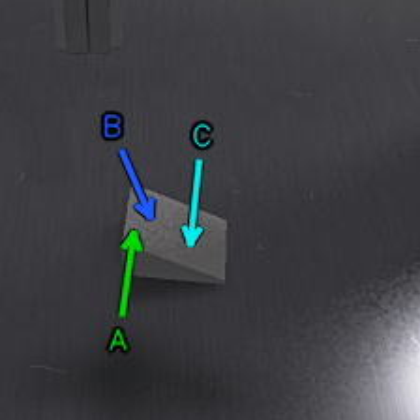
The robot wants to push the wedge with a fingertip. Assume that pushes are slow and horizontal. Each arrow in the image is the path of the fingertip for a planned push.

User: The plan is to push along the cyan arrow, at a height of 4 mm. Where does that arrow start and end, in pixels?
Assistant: From (199, 161) to (190, 243)

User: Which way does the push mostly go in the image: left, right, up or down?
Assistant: down

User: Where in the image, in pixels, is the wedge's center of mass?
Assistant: (164, 237)

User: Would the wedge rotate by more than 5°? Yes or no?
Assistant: Yes
